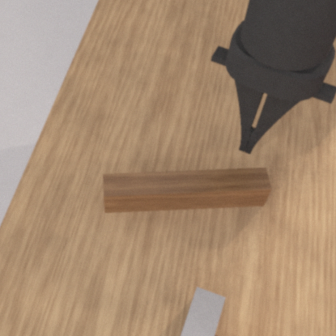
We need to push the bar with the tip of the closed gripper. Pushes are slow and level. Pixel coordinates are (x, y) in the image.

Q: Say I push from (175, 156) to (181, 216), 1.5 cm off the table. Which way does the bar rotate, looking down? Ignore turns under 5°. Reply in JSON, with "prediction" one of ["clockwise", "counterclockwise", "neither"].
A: {"prediction": "counterclockwise"}
